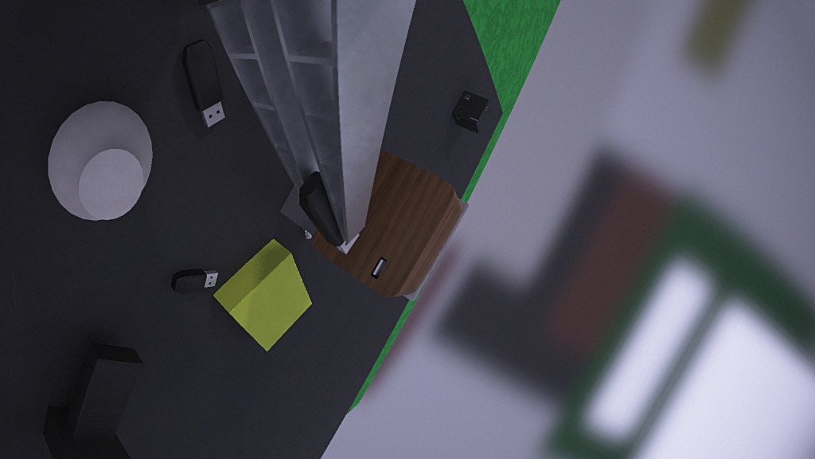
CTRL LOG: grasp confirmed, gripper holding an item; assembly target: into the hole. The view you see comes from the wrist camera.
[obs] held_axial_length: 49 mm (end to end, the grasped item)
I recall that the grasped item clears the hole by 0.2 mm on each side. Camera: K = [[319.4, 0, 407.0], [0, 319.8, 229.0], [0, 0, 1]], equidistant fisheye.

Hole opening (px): (378, 267)
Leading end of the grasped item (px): (349, 242)
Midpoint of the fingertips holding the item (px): (341, 227)
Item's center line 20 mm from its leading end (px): (336, 222)
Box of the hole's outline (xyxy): [370, 256, 387, 279]
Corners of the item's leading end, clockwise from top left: (352, 231), (359, 234), (346, 254), (339, 250)
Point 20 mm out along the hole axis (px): (364, 266)
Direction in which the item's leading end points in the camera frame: [0.14, 0.49, 0.86]
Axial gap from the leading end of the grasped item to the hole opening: 26 mm
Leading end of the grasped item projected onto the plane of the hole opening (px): (369, 247)
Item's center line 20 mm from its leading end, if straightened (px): (330, 237)
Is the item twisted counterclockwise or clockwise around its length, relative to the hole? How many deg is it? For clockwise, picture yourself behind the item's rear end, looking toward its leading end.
5° counterclockwise
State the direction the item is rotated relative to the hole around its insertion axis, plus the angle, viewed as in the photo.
counterclockwise, 5°
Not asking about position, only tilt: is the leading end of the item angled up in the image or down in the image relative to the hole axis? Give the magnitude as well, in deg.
21° down
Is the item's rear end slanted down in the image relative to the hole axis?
No
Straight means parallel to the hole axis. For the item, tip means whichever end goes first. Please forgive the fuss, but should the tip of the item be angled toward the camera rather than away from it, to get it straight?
Yes
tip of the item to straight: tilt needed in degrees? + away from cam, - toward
-2°
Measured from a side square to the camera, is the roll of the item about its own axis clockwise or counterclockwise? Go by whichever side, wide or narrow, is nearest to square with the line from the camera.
Counterclockwise
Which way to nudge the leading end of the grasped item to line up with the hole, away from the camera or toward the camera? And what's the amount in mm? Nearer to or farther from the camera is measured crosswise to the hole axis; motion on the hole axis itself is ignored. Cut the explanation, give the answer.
8 mm toward
